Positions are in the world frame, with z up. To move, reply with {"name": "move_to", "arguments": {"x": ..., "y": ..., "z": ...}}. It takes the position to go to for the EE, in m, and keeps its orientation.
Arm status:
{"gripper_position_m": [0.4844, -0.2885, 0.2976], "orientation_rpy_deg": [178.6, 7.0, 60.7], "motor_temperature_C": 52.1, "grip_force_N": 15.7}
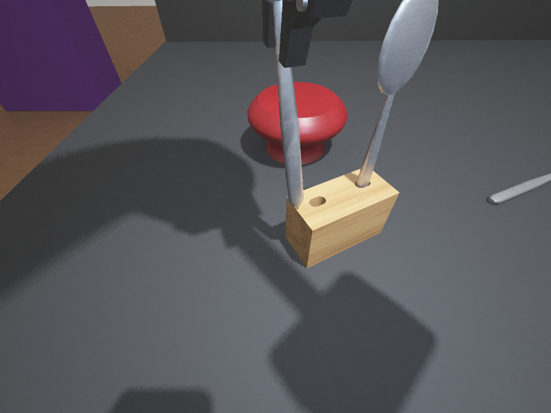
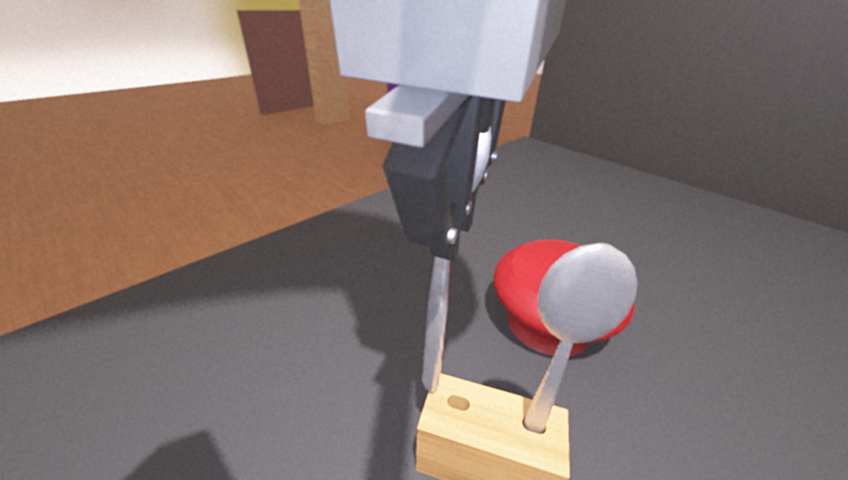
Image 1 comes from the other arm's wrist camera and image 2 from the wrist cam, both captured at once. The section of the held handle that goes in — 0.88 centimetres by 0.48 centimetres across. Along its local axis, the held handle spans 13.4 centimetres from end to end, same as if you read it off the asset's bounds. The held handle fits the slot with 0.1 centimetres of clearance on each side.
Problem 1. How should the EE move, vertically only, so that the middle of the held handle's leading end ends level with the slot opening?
{"name": "move_to", "arguments": {"x": 0.4844, "y": -0.2885, "z": 0.2939}}
